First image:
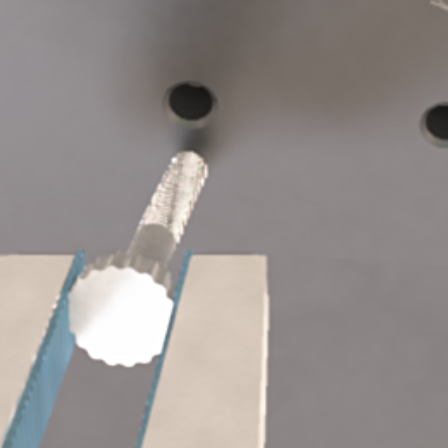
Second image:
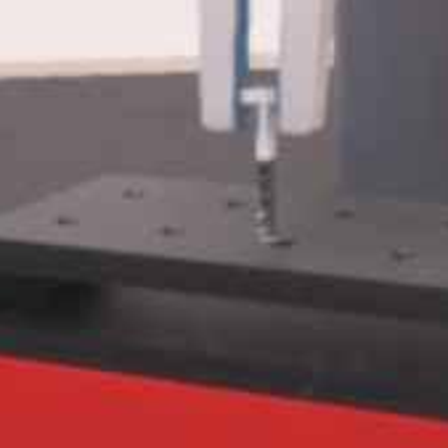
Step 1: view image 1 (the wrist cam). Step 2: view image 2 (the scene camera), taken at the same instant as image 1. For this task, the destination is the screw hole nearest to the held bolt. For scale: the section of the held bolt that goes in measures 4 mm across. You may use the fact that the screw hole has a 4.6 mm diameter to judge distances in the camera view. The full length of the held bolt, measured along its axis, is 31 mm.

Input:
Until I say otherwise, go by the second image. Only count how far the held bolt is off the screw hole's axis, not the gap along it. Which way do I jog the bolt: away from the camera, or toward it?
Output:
away
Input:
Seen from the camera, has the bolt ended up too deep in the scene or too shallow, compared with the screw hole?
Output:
Too shallow
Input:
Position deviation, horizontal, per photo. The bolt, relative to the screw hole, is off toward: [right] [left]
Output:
Left
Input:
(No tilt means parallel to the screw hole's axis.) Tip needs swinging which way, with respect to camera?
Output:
Away from the camera.
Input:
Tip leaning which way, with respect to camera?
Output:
Toward the camera.
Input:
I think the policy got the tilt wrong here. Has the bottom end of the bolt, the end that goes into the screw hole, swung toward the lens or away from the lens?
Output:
toward
